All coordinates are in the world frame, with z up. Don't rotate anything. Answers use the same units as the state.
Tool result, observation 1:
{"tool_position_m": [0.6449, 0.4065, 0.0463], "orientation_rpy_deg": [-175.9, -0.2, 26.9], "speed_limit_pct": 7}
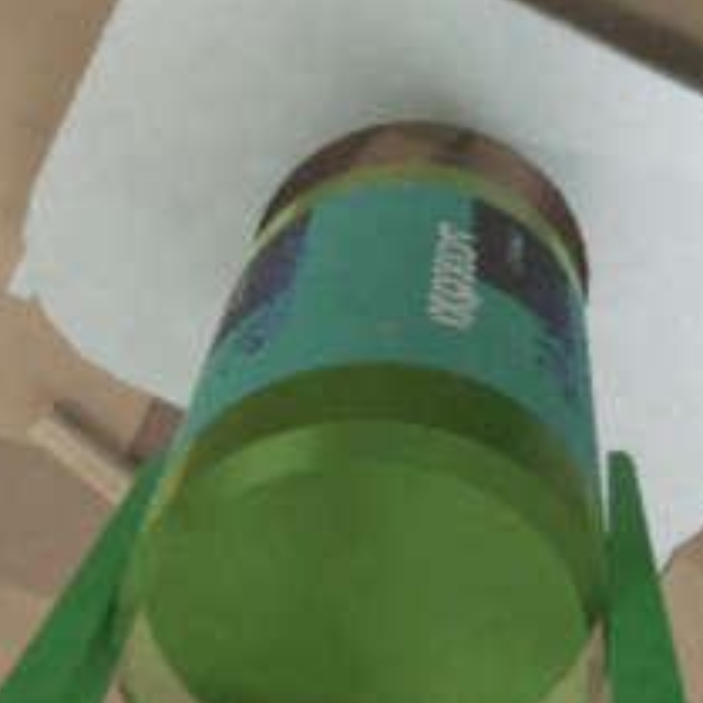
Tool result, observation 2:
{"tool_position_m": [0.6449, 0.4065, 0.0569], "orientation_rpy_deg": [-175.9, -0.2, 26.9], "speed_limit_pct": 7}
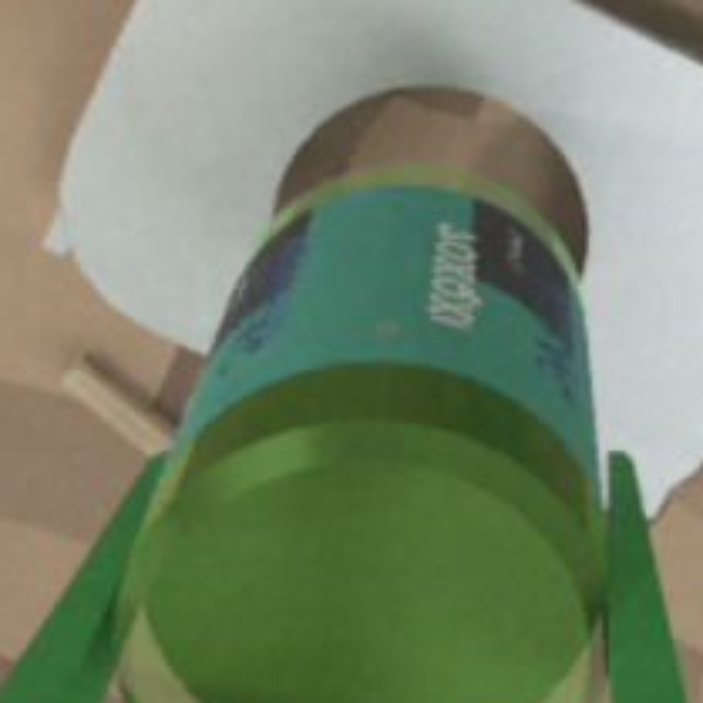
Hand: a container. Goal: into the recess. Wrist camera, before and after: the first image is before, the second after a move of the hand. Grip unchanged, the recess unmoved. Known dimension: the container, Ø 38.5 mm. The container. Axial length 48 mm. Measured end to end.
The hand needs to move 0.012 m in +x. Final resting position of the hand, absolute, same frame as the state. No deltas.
[0.6569, 0.4065, 0.0569]
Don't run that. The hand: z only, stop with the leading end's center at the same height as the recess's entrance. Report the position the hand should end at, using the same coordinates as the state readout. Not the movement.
[0.6449, 0.4065, 0.0374]
